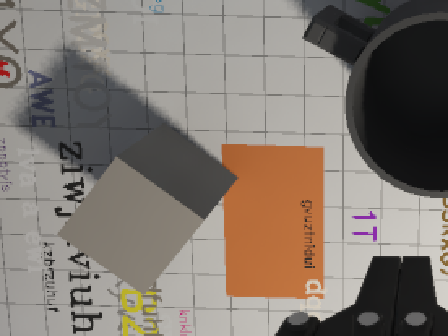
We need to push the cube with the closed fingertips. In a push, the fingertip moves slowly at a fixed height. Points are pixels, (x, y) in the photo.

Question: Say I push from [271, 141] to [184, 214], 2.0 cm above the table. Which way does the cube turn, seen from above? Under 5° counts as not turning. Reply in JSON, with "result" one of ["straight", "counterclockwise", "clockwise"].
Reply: {"result": "clockwise"}
